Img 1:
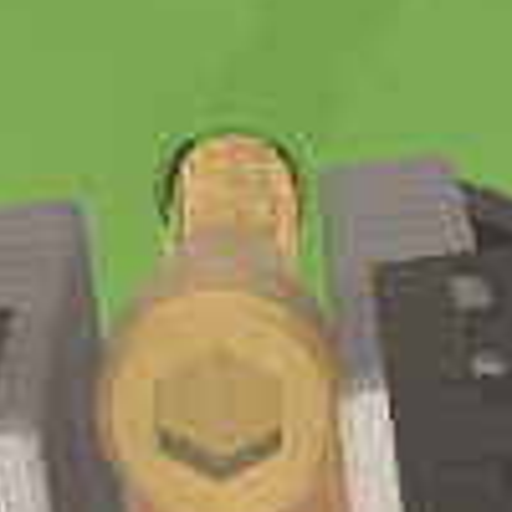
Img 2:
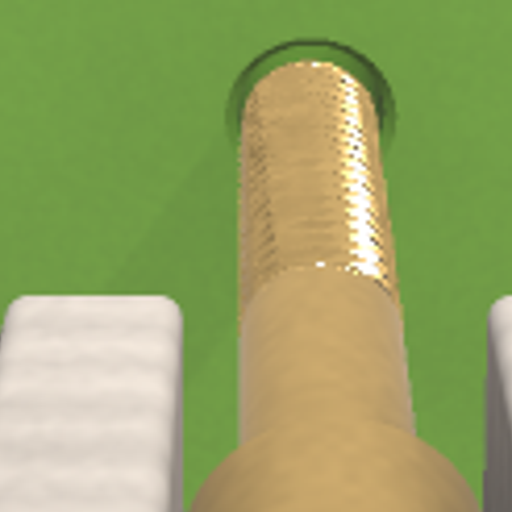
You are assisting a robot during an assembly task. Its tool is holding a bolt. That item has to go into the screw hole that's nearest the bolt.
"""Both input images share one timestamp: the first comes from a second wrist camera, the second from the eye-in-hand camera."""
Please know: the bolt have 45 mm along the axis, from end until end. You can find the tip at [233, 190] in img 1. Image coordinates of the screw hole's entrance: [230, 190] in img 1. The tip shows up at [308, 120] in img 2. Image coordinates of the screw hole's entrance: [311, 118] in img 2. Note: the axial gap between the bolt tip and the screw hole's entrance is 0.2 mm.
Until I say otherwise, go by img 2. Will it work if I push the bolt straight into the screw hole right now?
Yes. It's lined up and straight, so guide it straight in.
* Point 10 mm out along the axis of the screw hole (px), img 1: [228, 229]
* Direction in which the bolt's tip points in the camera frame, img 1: [0.03, -0.20, 0.98]
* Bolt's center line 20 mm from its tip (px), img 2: [319, 307]
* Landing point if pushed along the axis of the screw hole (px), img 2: [308, 118]
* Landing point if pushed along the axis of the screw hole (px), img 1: [233, 190]
